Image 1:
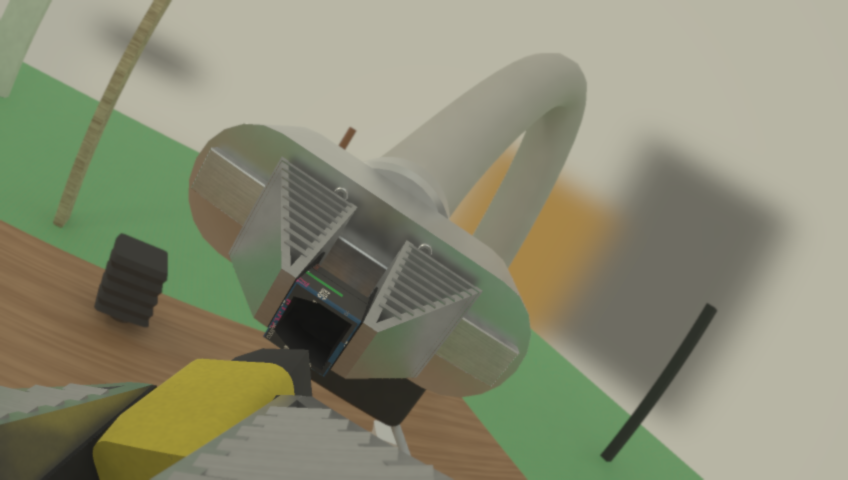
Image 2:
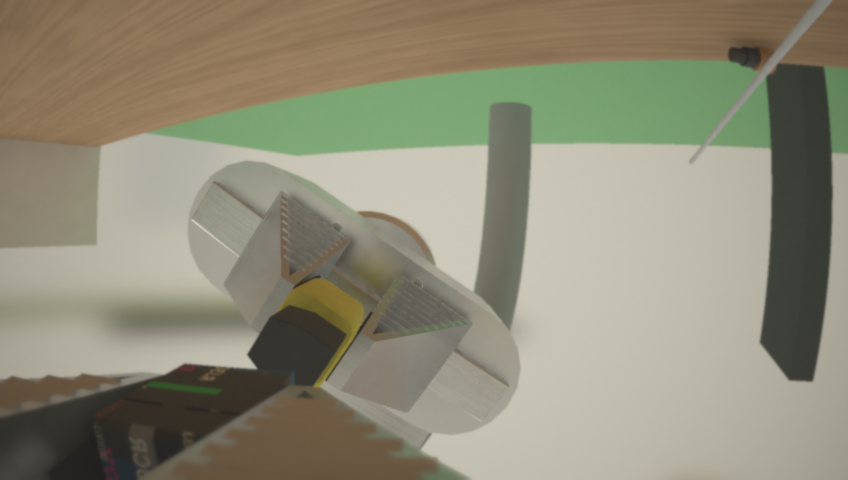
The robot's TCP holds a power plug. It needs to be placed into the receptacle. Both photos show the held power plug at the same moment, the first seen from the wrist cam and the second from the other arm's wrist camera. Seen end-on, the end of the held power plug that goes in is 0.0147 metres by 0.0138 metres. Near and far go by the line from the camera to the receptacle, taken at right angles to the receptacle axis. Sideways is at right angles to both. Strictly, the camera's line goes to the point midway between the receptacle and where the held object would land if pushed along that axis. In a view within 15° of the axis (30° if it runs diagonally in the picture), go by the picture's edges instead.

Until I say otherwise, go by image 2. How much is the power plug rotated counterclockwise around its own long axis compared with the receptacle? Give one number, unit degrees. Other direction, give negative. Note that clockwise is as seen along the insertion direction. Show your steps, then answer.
Across its leading end, its midline runs from (257,336) to (318,379)
Matched to the receptacle, that would run from (252,356) to (323,358)
So it's rolled about 35° counterclockwise
So: +35
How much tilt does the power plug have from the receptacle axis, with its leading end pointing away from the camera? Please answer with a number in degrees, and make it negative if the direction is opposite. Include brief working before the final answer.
Leading end at (287,357)
30 mm back along its center line: (317,327)
If it were straight, that would be at (321,326)
The difference has a component of 3.1 px away from the camera
At about 3.63 px/mm, that's 3.1 / 3.63 = 0.9 mm
Its tail end leans asin(0.9 / 30) = 2° that way, so its leading end points toward the camera
So: -2
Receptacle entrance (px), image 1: (309,330)
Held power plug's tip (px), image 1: (274,382)
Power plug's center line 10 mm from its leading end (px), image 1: (256,405)
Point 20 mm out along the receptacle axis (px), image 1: (288,362)
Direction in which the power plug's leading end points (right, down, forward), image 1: [0.01, -0.10, 1.00]
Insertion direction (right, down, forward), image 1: [-0.02, -0.12, 0.99]
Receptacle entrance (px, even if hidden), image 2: (243,419)
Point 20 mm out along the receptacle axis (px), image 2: (281,379)
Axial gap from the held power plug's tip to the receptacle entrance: 24.6 mm
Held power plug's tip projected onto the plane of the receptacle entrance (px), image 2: (240,401)
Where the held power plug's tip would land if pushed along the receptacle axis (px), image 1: (303,340)
